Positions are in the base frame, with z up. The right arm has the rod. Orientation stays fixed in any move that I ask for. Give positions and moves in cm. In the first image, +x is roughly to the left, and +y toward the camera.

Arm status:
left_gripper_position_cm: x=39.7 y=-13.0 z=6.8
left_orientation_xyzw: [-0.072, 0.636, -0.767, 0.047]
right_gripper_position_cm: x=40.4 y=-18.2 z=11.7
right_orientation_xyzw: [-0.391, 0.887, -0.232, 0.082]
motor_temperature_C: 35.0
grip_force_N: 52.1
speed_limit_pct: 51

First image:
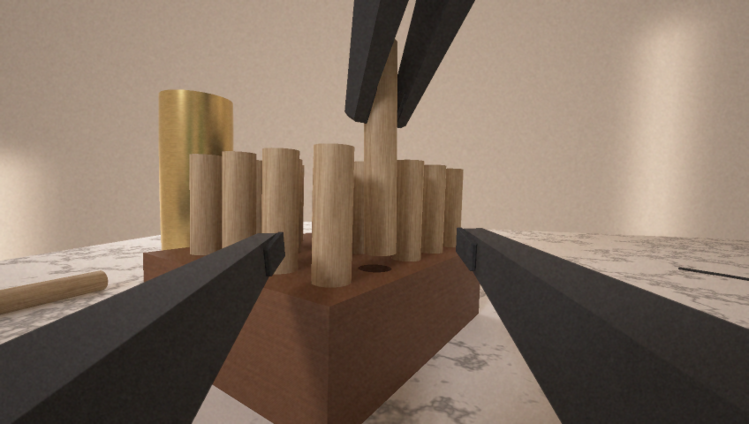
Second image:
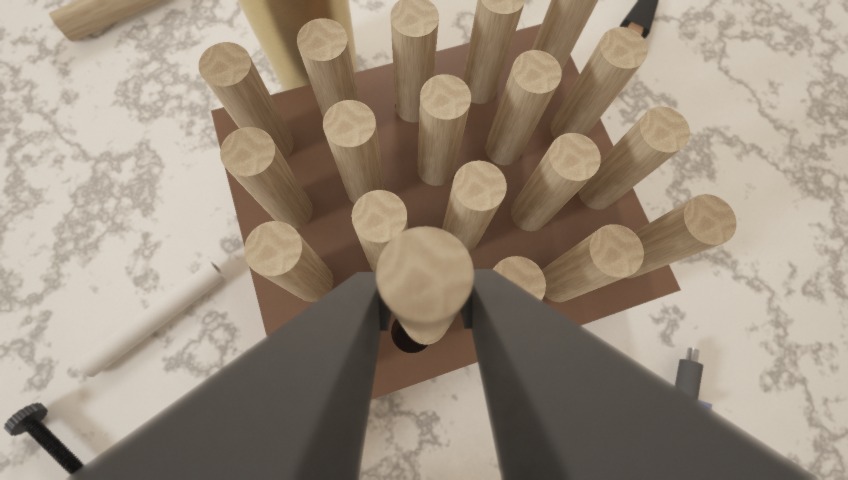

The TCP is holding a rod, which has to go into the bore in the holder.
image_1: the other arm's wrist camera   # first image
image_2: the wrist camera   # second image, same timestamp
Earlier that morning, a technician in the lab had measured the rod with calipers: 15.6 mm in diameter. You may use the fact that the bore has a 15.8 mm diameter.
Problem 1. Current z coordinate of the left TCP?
6.8
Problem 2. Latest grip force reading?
52.1 N
